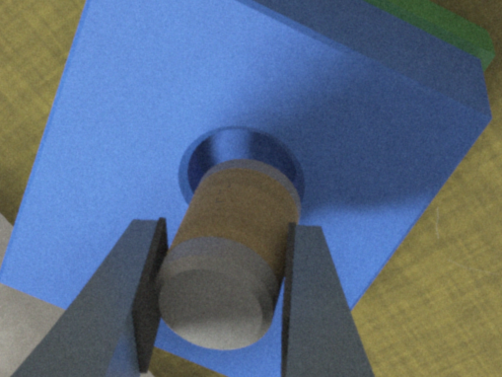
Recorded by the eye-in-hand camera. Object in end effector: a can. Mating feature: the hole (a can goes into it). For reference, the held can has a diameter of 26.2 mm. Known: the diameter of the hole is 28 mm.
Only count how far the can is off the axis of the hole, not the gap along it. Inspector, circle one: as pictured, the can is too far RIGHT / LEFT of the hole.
Right
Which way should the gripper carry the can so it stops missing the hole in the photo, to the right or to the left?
It should carry it to the left.
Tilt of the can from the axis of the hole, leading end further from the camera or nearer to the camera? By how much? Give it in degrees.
1° nearer
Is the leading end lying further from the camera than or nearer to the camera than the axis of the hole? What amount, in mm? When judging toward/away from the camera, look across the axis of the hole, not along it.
1.7 mm further
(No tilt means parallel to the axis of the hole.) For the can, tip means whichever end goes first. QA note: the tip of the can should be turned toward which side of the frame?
Left
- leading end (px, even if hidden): (250,200)
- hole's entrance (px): (241,183)
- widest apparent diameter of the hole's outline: 112 px
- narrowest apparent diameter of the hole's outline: 93 px
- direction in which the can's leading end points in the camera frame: [0.20, -0.61, 0.77]
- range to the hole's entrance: 20.6 cm
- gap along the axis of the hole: 3.9 mm
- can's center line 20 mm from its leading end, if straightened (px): (238,248)
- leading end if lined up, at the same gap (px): (238,191)
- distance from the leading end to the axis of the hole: 3.7 mm
